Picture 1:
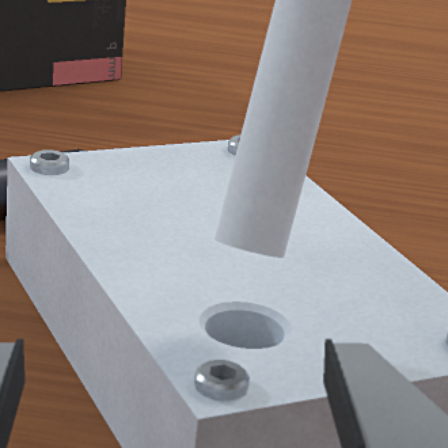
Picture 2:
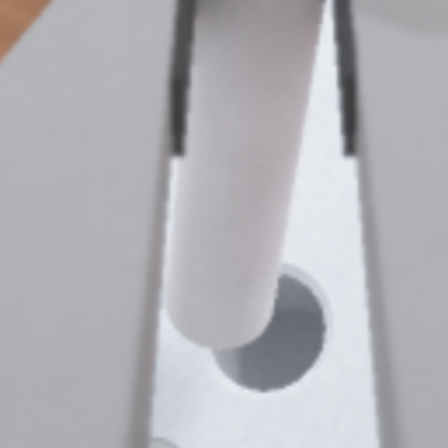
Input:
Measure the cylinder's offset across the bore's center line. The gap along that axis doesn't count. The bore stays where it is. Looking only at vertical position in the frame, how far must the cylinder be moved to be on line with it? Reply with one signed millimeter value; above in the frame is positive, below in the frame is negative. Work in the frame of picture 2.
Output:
+0.8 mm
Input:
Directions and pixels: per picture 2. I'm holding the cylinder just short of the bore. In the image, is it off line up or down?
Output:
down
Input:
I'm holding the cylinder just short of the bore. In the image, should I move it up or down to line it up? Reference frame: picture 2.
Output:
up
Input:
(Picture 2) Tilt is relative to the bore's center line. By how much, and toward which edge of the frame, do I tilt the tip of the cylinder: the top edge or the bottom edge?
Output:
14° toward the top edge
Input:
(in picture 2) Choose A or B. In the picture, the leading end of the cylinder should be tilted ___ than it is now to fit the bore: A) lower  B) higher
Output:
B
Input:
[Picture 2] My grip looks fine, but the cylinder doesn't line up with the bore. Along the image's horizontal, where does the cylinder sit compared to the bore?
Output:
To the left of it.
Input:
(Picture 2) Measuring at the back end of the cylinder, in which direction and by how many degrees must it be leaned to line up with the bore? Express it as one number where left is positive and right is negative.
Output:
+17°
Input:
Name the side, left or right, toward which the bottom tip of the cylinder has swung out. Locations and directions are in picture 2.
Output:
left
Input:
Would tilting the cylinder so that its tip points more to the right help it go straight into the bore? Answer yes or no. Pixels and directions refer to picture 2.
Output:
yes
